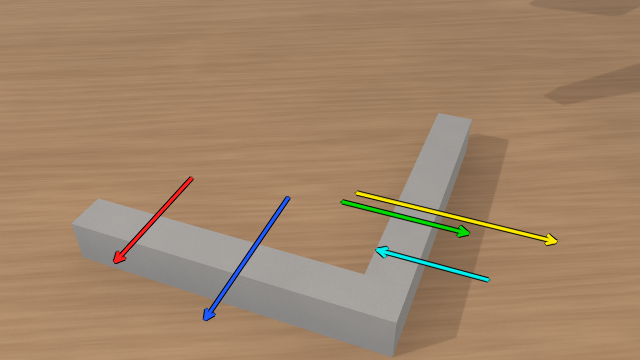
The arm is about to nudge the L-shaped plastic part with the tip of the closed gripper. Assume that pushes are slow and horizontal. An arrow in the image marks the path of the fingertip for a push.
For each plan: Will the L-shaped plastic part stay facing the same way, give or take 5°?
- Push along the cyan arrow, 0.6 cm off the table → Yes.
